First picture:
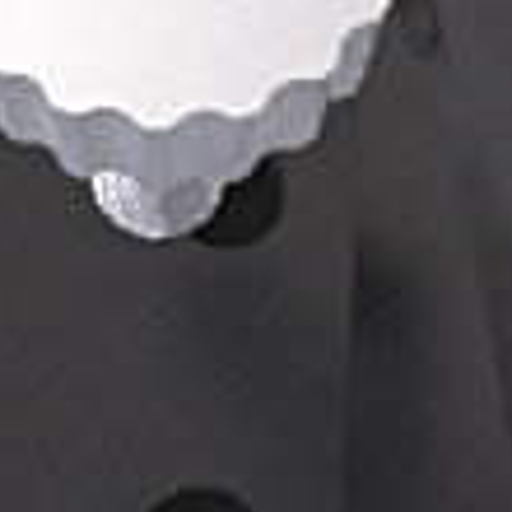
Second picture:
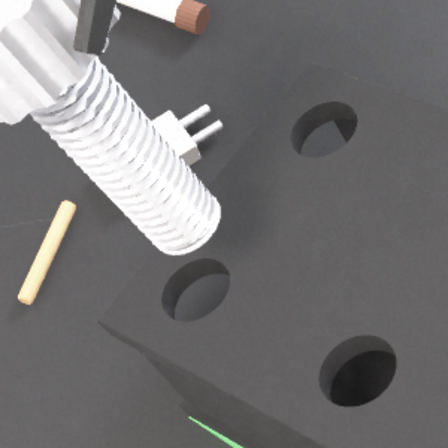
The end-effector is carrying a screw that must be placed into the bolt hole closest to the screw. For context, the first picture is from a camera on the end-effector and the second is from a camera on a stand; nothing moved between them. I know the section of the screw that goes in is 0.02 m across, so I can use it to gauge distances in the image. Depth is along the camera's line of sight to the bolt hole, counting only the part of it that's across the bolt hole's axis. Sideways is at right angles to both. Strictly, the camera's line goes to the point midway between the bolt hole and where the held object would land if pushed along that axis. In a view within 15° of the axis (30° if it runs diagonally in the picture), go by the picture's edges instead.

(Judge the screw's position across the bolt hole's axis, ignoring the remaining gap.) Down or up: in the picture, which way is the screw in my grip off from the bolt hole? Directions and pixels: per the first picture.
down
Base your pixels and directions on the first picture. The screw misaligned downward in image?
Yes
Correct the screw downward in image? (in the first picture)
No
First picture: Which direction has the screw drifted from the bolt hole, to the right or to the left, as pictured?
It has drifted to the left.
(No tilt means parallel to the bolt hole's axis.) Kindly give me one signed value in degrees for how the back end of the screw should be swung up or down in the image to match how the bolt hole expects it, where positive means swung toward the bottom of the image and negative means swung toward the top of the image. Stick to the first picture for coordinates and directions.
+3°
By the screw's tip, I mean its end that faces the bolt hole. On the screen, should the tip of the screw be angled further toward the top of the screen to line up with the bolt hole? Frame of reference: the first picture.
Yes
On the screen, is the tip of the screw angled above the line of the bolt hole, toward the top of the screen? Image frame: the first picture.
No
